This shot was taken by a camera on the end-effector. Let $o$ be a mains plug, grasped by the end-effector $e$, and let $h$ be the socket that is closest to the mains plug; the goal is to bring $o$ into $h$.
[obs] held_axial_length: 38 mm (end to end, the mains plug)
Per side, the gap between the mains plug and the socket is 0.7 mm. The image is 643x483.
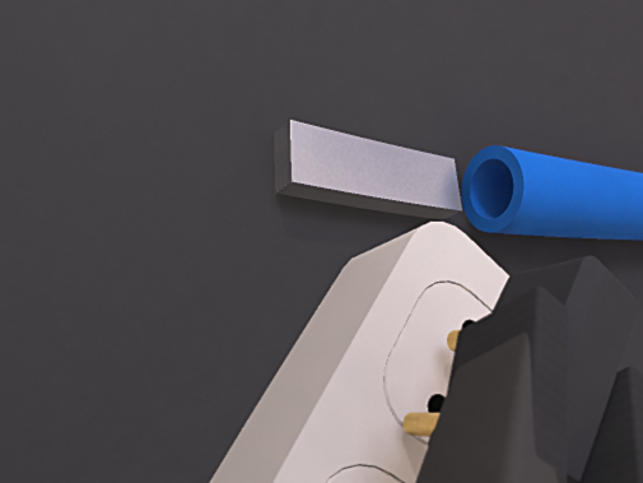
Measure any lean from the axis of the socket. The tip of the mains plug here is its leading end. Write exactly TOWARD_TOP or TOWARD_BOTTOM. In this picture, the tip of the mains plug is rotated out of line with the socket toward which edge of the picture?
TOWARD_TOP
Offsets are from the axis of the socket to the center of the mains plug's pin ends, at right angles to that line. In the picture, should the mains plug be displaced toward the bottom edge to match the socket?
No
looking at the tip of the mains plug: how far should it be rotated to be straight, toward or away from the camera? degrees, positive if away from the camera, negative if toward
-3.3°
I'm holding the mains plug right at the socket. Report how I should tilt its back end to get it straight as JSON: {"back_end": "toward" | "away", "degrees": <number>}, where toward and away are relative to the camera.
{"back_end": "away", "degrees": 3.3}
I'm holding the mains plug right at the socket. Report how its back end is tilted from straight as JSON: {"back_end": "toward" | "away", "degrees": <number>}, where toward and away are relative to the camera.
{"back_end": "toward", "degrees": 3.3}
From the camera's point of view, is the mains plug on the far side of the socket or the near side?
The near side
